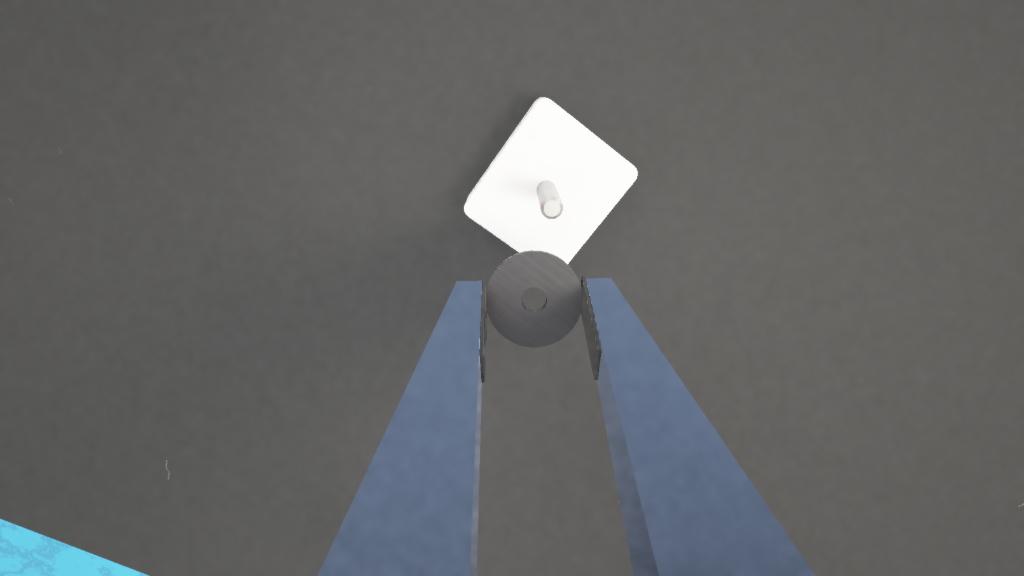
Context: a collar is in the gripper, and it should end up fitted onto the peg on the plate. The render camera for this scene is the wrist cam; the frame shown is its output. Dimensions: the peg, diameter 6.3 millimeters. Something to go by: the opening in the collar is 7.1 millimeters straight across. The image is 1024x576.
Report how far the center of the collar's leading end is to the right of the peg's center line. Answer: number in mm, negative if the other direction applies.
-9.0

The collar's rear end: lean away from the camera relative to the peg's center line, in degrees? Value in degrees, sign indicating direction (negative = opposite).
-13.2

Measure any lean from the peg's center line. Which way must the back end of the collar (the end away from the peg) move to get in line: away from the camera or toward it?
Away from the camera

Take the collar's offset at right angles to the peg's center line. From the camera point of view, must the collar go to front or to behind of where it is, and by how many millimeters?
To front, 23.4 mm

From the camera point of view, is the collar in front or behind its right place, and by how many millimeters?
Behind, 23.4 mm
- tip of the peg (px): [552, 208]
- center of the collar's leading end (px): [533, 297]
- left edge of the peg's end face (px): [543, 210]
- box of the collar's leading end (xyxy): [487, 250, 581, 343]
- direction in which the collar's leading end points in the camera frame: [0.03, -0.15, 0.99]
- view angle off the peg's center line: 13.1°

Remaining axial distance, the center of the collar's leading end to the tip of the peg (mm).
Unclear from nearly end-on: probably 0 to 14 mm. A look from the side would settle it.
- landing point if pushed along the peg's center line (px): [533, 293]
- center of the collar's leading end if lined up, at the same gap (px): [552, 211]
